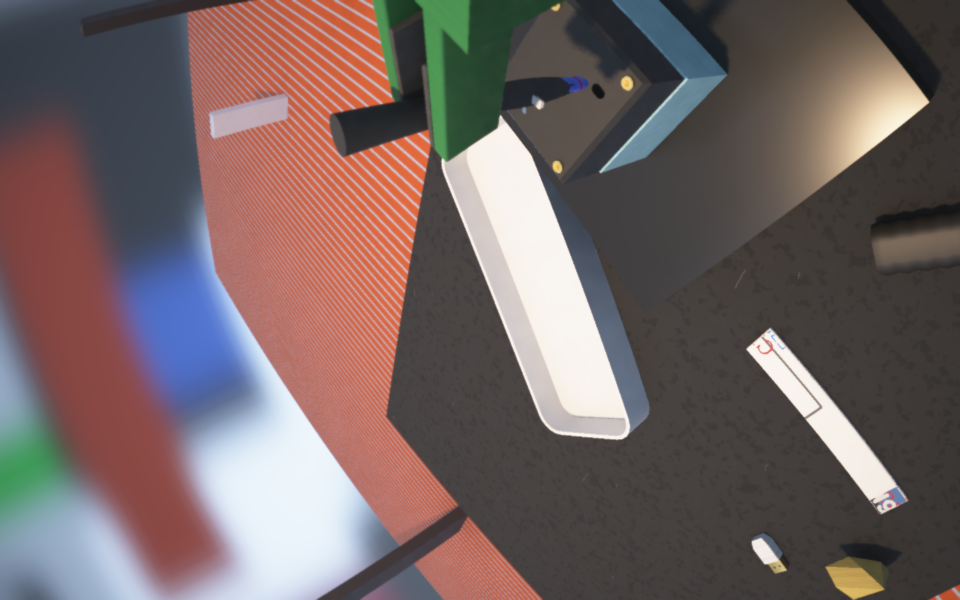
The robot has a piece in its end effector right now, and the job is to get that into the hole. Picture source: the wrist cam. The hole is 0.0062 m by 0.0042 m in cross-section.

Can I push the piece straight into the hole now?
No. Swing the piece's rear end 12 deg toward the viewer, pivoting on its tip. Roll it 20 deg clockwise, as seen from its rear end. Shift the piece 4 mm toward the bottom of the picture and 11 mm away from the viewer. Then guide it straight in.

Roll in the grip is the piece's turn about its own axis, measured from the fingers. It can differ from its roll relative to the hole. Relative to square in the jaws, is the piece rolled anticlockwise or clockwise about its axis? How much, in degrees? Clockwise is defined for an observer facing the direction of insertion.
22 deg anticlockwise

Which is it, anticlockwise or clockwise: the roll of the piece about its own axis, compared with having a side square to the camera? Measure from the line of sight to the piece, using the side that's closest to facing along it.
Clockwise

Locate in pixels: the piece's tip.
[585, 82]

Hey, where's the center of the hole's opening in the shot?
[598, 91]

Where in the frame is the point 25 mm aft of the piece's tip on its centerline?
[517, 93]

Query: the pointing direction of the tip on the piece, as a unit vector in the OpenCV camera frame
[0.85, -0.34, 0.39]

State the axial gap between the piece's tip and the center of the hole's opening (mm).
21

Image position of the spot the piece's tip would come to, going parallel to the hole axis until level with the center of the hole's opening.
[622, 77]

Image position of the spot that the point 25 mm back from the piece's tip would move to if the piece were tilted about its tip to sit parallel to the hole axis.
[529, 90]

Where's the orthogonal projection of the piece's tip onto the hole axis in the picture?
[560, 97]
